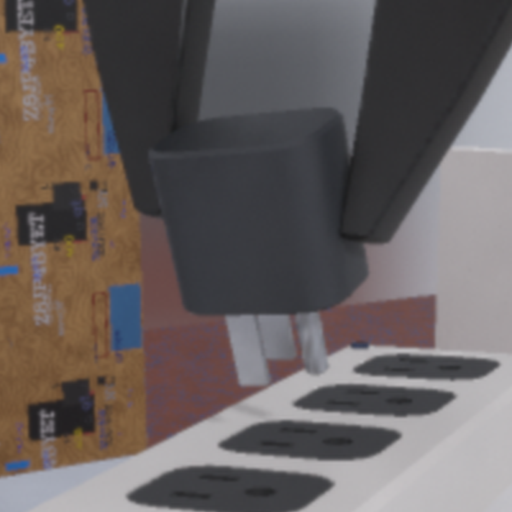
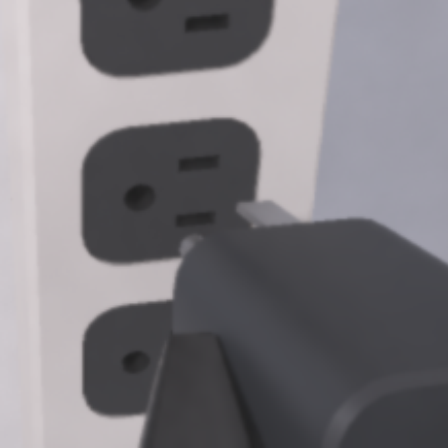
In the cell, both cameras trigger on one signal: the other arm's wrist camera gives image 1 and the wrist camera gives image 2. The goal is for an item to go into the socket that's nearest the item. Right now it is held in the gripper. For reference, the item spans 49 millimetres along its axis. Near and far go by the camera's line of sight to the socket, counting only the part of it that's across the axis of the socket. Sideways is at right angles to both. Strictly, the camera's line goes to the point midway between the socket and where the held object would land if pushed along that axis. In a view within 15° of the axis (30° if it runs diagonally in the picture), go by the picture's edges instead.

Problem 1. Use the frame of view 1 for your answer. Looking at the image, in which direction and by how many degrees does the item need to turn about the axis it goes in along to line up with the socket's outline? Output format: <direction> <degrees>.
counterclockwise 4
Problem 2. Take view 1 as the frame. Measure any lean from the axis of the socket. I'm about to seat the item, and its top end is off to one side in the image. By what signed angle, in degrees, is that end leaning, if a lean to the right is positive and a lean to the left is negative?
-10°
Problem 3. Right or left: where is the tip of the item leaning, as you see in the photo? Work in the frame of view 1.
right
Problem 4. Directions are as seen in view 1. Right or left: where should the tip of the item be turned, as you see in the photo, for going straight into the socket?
left
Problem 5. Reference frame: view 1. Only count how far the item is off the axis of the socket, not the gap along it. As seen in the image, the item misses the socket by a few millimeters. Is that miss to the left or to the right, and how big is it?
To the left, 4 mm
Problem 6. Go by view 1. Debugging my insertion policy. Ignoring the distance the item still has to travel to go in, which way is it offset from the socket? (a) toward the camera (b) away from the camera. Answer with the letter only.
b
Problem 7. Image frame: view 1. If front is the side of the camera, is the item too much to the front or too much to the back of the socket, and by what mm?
Too much to the back, 1 mm.
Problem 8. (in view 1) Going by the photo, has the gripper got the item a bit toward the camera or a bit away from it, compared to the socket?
A bit away from the camera, 1 mm.
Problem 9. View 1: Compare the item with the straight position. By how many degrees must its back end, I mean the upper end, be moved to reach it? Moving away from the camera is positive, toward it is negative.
+11°
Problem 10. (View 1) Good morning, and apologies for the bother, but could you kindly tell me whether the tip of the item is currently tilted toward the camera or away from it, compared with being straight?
Away
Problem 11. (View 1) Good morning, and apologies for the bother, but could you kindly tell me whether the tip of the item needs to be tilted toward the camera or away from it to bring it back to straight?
Toward
